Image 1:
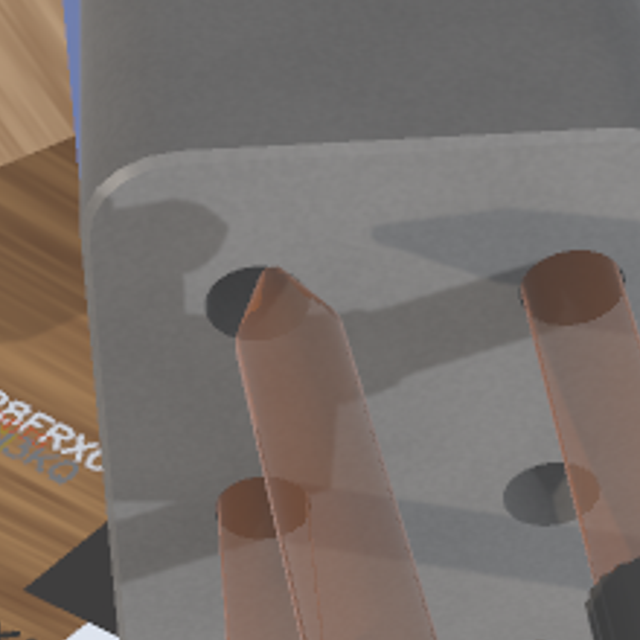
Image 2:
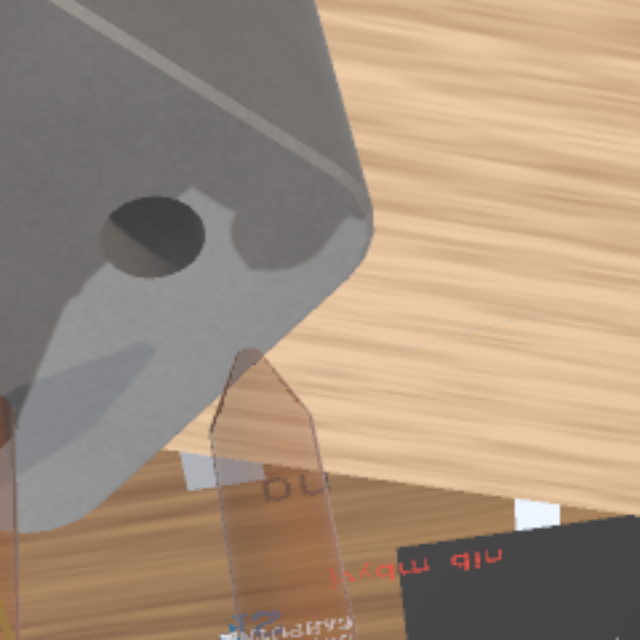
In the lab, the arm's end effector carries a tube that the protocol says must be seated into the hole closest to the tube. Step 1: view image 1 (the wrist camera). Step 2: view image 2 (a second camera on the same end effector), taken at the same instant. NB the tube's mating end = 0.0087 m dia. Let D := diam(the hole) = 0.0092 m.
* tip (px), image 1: (273, 276)
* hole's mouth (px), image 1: (257, 304)
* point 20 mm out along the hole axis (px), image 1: (275, 486)
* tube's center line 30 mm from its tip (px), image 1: (345, 552)
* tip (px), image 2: (248, 355)
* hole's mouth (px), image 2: (152, 238)
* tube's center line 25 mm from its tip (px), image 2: (293, 611)
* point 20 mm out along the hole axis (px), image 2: (172, 401)
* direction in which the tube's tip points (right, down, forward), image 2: [-0.04, -0.69, 0.73]
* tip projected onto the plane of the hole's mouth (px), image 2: (238, 298)
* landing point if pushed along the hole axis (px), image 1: (266, 214)
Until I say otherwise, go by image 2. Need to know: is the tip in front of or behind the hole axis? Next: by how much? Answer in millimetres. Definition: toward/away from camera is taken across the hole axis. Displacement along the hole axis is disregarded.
behind, 8 mm
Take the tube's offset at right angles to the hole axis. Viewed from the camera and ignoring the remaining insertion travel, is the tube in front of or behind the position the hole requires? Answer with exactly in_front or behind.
behind
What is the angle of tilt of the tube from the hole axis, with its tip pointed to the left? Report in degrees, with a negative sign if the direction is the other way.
0
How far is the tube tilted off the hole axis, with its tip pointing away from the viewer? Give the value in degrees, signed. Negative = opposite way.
-8
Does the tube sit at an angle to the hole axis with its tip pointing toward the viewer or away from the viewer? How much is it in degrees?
toward, 8°
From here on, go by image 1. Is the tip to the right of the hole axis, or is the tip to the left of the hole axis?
right
